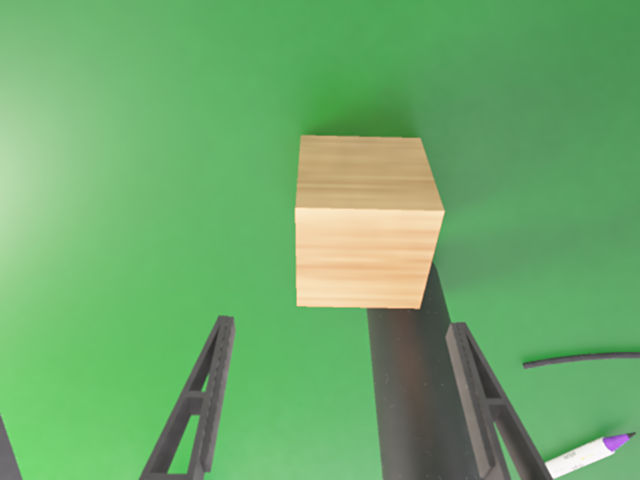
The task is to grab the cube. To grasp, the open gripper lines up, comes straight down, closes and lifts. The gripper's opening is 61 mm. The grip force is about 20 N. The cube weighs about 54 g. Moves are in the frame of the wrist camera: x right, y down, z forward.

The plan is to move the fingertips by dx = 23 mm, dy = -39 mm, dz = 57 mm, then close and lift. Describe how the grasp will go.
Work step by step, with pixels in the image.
Open fingertips: (316, 202) and (464, 207)
Their height above the table: 3 mm
Way in: a finger hits the cube at (315, 267).
Answer: A finger hits the cube on the way in.
